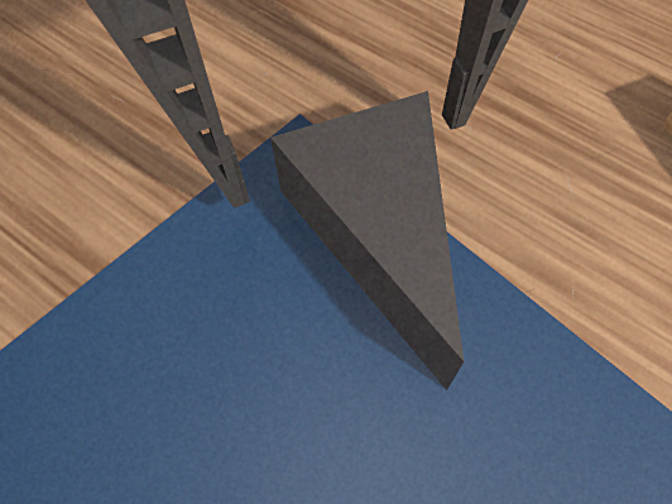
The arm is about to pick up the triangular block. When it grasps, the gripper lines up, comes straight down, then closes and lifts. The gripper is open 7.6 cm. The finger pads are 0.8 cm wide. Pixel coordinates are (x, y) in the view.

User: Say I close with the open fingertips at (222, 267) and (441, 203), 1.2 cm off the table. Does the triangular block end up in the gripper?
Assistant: Yes.
